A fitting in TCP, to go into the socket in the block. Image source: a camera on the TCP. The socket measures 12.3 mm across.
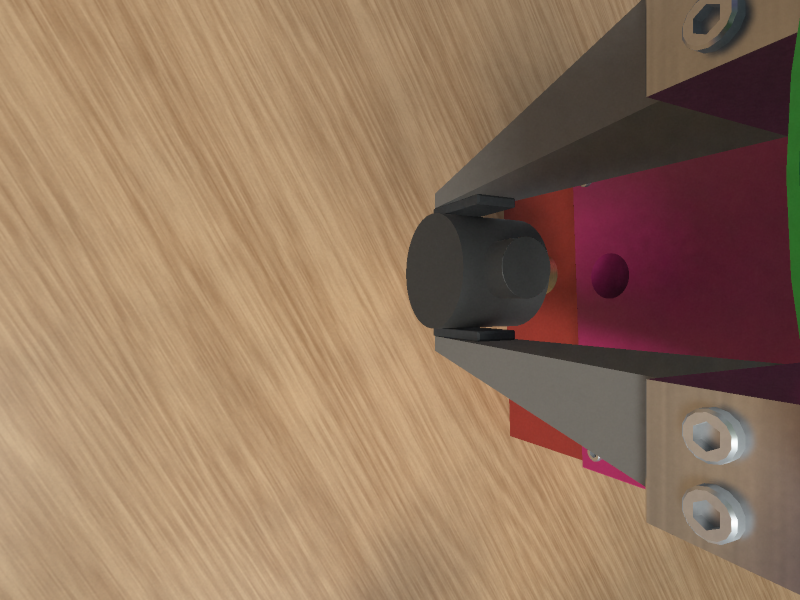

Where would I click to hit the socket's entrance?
(609, 276)
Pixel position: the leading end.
(543, 274)
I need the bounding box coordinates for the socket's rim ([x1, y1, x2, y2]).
[591, 253, 629, 298]
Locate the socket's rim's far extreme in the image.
(591, 275)
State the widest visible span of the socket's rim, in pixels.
46 px
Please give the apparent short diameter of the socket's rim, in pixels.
38 px
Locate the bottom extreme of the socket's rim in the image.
(607, 298)
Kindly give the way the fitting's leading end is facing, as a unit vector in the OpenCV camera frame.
[0.90, 0.00, 0.43]
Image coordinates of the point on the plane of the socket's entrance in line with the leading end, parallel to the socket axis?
(569, 275)
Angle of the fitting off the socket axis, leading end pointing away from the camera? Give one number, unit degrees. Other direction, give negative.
0
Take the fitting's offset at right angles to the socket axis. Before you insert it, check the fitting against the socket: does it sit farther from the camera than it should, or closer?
Farther
